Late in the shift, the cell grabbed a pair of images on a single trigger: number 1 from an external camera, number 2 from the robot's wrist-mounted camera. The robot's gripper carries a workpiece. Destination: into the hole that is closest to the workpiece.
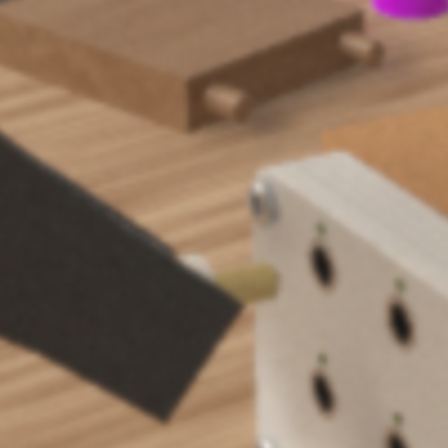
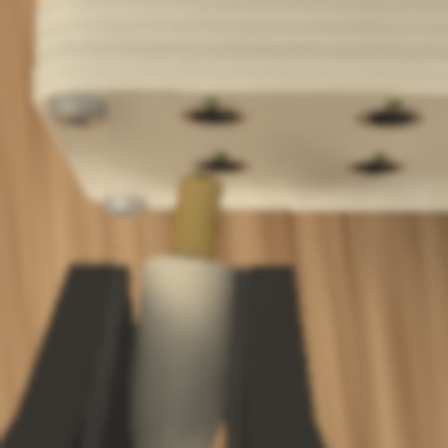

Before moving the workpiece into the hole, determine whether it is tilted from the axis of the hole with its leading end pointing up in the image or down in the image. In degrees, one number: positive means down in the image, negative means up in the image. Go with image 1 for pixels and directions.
1
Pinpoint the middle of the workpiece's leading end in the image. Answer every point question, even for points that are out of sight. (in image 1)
[275, 279]
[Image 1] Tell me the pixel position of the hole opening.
[322, 266]
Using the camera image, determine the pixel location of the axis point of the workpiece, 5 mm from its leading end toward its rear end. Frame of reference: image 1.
[243, 286]
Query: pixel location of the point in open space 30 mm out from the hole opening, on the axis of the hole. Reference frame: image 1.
[138, 312]
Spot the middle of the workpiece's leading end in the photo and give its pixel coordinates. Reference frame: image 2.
[201, 177]
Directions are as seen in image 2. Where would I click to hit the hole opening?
[214, 116]
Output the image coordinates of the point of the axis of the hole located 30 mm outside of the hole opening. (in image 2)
[209, 366]
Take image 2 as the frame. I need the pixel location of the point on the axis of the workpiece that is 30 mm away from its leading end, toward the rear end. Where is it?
[174, 427]
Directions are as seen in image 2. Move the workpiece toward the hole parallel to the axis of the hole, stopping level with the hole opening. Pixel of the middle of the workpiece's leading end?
[203, 118]
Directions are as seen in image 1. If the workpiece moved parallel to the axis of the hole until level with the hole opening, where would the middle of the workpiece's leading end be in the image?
[317, 268]
